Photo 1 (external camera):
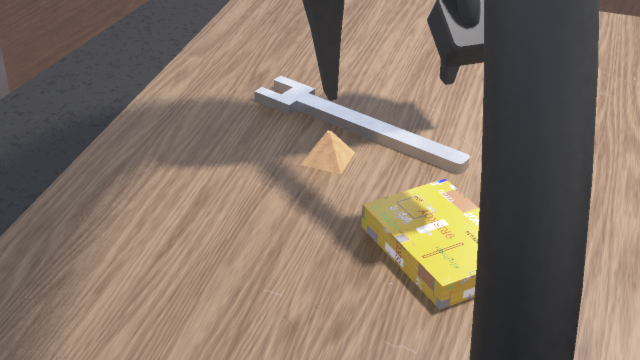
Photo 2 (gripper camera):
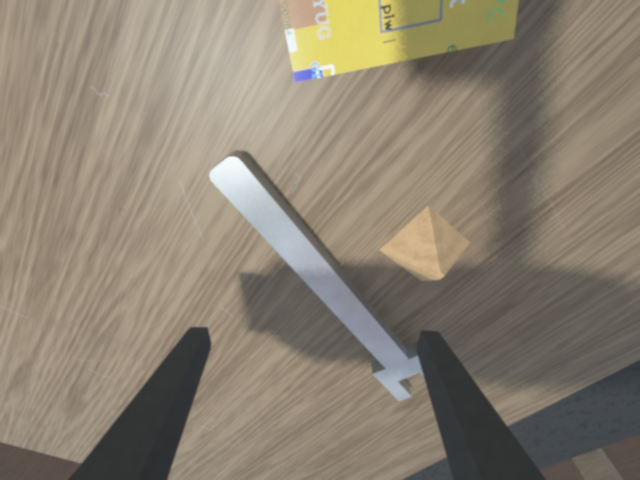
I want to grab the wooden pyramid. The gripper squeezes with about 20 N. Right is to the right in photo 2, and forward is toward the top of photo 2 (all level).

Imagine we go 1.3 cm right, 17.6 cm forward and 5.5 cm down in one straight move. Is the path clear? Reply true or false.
false
